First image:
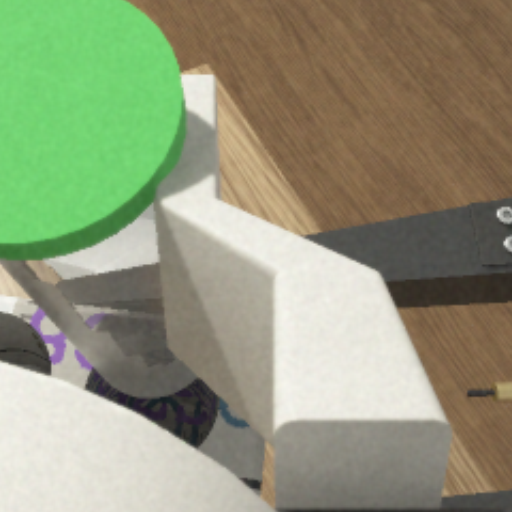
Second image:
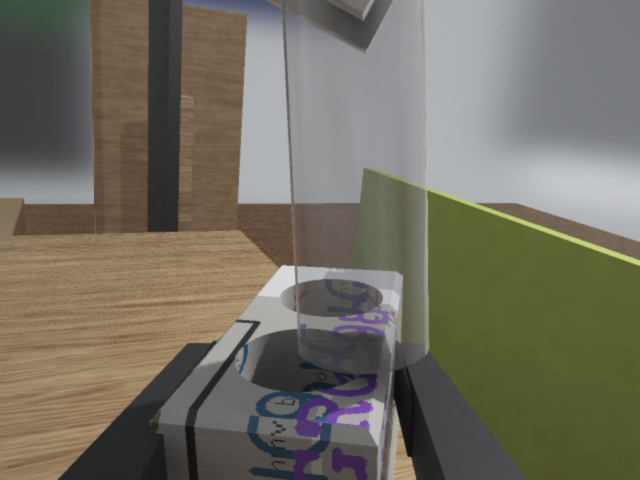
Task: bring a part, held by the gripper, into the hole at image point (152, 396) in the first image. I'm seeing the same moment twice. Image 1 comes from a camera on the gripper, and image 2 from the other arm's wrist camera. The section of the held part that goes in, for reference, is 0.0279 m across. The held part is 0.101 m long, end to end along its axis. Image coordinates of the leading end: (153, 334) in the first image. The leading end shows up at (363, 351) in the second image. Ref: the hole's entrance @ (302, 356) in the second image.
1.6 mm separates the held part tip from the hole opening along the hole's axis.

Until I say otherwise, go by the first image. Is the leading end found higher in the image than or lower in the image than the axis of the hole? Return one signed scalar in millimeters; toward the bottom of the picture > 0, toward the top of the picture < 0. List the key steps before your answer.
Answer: Leading end at (153, 334), hole at (152, 396)
Gap along the axis ≈ 1.6 mm
Pushed straight in, it lands at (154, 336)
Its miss has a component of 60.4 px toward the top of the picture
Scale that way ≈ 4.59 px/mm
Offset = 60.4 / 4.59 = 13.2 mm
Answer: -13.2
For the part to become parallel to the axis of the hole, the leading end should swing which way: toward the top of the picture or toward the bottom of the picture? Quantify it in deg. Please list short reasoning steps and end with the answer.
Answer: Leading end at (153, 334)
50 mm back along its center line: (113, 257)
If it were straight, that would be at (148, 245)
The difference has a component of 12.3 px toward the bottom of the picture
At about 5.59 px/mm, that's 12.3 / 5.59 = 2.2 mm
Its back end leans asin(2.2 / 50) = 3° that way, so its leading end points toward the top of the picture
Answer: Down, 3°
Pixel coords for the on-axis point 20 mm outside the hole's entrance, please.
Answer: (150, 372)
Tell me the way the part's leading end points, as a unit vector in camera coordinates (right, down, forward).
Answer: [0.00, 0.46, 0.89]
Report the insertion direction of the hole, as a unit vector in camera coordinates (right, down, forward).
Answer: [-0.11, 0.49, 0.86]
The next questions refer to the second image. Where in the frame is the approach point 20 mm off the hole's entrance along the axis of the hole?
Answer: (300, 269)
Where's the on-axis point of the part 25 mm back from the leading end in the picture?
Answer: (359, 236)
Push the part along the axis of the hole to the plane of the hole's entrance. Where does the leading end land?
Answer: (363, 357)
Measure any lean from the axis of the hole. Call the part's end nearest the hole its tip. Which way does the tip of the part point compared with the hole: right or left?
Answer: Right
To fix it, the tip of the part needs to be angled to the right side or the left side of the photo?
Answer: It needs to be angled to the left side.
